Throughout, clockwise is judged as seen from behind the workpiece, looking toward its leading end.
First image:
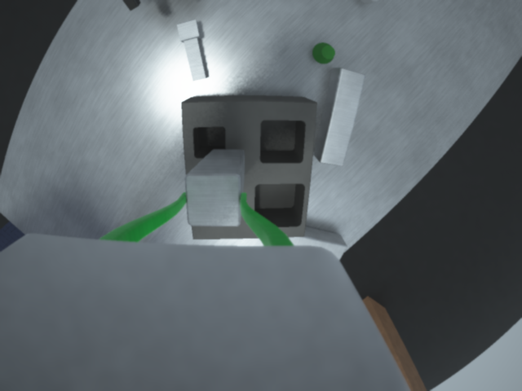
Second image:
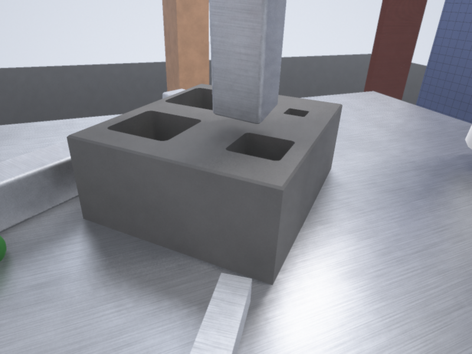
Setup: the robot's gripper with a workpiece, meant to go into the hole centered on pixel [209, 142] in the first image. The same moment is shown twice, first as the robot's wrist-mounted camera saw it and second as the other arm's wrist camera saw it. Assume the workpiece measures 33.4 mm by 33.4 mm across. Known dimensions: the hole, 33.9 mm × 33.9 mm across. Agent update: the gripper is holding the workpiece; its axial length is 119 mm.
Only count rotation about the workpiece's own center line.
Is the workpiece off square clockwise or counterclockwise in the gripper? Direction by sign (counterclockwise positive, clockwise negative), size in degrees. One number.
0
